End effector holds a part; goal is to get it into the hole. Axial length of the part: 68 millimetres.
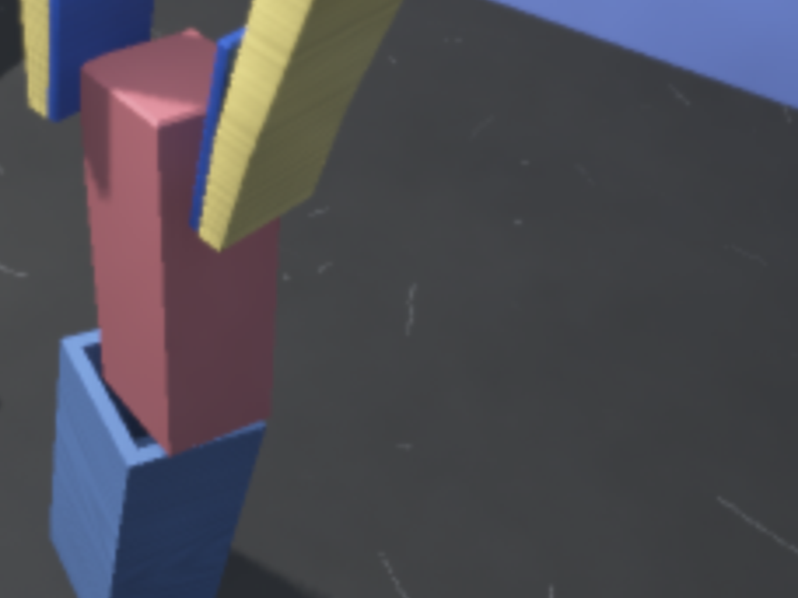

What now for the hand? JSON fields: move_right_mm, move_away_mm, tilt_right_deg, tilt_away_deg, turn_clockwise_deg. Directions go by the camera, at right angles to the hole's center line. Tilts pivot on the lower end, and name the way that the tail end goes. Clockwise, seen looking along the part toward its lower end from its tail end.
{"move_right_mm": -5.5, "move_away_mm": 8.8, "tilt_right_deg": 10, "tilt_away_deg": -8, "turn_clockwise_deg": 4}

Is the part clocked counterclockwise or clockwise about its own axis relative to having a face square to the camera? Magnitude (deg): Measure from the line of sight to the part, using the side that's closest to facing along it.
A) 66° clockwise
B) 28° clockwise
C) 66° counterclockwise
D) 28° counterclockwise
D

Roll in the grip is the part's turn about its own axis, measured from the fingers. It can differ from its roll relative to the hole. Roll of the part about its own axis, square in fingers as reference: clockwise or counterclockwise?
Clockwise
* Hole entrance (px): [160, 381]
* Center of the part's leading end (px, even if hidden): [184, 399]
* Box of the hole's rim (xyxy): [81, 320, 244, 449]
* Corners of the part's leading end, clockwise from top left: [108, 381], [196, 348], [265, 418], [170, 456]
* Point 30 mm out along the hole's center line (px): [178, 277]
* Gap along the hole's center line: 0.6 cm
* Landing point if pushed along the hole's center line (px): [181, 417]
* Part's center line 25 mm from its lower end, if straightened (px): [201, 311]
